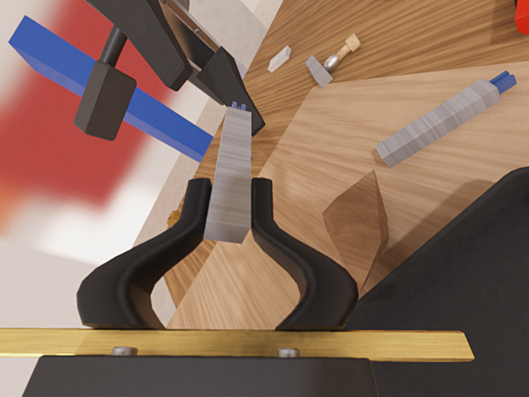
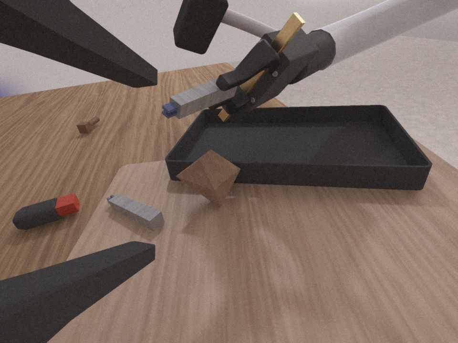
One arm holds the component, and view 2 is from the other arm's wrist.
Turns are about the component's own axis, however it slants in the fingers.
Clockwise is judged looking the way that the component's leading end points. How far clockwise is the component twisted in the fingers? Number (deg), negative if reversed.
17

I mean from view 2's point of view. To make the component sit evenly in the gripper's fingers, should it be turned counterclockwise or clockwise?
clockwise

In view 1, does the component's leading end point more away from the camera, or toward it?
away

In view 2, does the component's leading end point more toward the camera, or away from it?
toward
